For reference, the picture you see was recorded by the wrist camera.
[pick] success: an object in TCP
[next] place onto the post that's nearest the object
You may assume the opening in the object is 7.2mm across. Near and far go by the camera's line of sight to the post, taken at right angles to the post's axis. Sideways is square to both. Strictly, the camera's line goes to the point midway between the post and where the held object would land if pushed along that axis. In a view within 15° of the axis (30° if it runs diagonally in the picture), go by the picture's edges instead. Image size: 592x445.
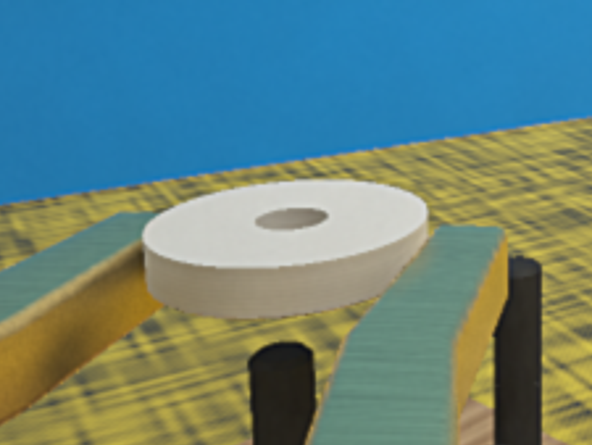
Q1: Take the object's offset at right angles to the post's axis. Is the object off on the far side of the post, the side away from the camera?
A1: Yes

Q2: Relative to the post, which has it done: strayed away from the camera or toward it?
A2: away

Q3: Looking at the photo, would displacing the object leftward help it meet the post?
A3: Yes

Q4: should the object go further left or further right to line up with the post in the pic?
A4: further left
